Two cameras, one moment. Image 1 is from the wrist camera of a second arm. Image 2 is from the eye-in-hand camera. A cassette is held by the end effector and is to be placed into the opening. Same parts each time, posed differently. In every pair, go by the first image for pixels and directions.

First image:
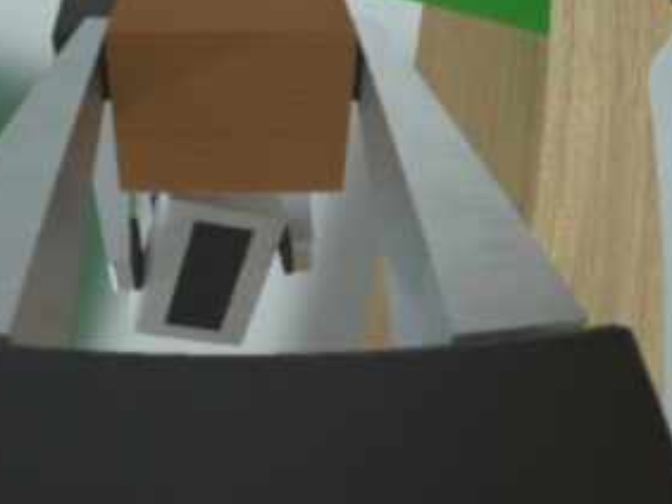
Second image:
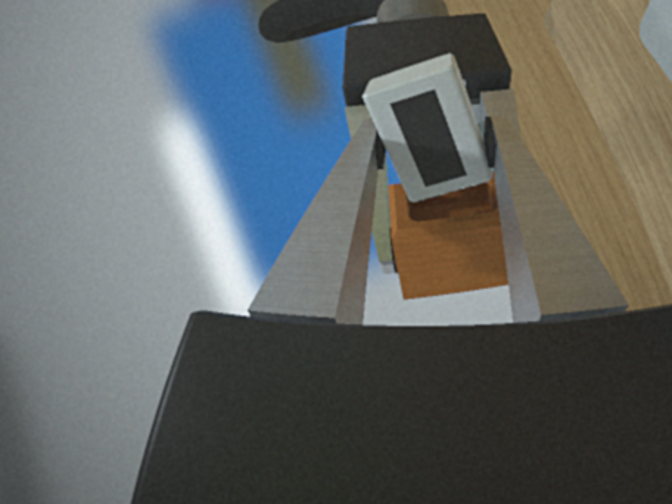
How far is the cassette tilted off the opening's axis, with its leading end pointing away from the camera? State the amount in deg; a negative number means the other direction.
10
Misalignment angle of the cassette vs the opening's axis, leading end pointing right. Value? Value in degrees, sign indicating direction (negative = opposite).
15
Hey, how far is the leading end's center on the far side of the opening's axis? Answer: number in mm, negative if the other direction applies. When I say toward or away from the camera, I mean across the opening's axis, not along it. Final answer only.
0.0
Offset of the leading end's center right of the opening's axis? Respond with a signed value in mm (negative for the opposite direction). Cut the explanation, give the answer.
0.0
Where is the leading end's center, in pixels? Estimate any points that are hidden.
[226, 191]
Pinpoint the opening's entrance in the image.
[226, 160]

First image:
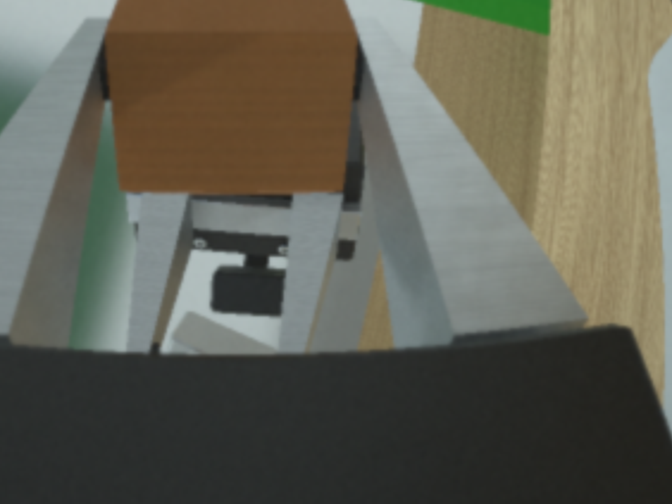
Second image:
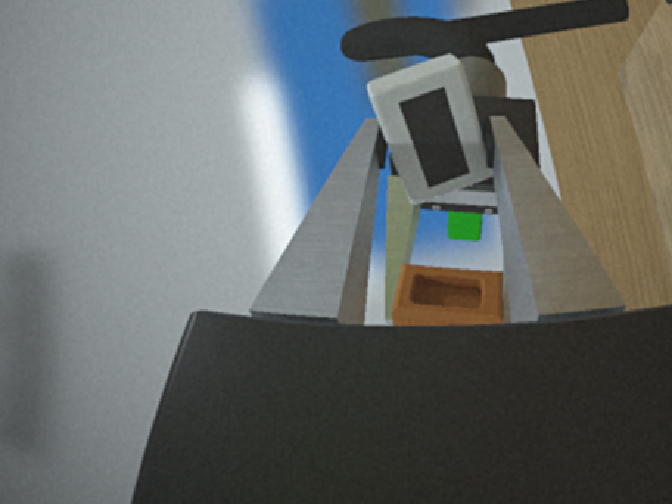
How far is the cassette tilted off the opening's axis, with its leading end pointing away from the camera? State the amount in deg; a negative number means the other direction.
6
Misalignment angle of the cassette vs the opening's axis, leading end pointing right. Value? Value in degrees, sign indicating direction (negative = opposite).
16
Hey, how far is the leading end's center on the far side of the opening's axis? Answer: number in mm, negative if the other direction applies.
-2.5
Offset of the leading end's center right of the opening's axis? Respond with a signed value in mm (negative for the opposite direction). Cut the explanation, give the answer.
-0.3
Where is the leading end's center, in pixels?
[226, 343]
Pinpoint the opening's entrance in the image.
[226, 160]

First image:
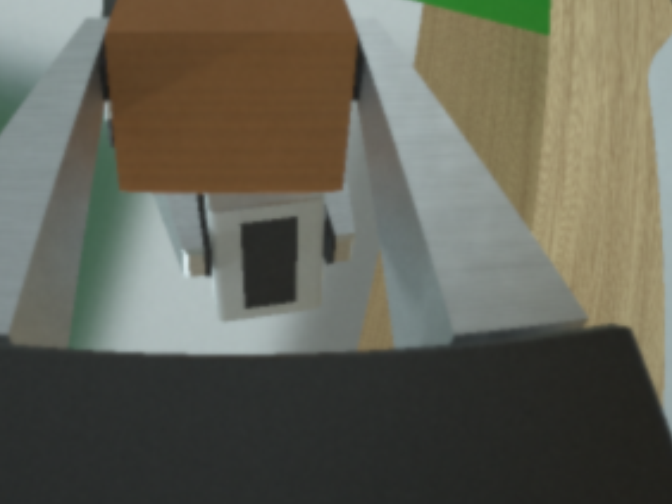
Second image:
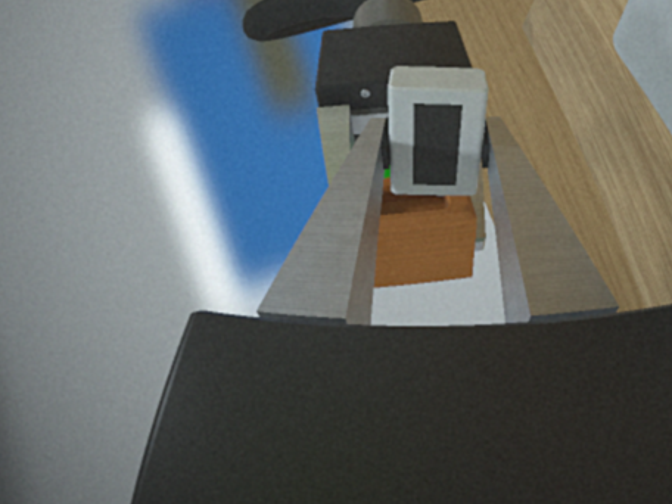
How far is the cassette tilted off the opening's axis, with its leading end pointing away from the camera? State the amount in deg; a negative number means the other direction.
0
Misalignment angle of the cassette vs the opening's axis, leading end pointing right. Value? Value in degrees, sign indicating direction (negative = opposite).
-3
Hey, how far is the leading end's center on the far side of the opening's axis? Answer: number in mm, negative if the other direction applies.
9.9
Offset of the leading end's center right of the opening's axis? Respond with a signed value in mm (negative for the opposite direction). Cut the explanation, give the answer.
9.2
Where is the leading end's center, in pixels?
[263, 186]
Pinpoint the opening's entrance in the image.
[226, 160]

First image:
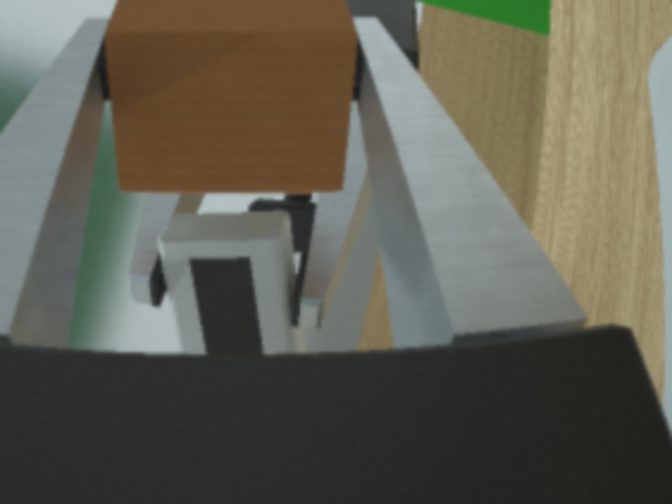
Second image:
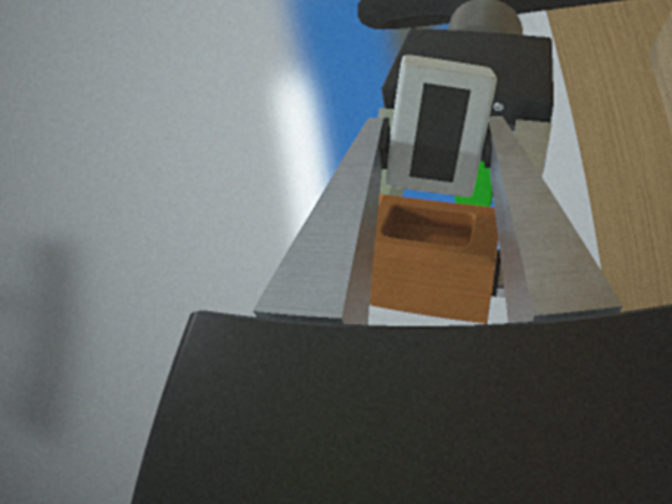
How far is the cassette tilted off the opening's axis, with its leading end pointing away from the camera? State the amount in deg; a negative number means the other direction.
16
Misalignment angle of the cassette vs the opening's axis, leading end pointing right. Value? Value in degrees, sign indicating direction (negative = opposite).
-7
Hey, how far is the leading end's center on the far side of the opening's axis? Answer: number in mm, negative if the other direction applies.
-5.9
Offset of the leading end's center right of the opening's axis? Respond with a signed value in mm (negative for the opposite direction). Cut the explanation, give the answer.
-0.8
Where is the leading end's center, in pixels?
[223, 224]
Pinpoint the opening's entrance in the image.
[226, 160]
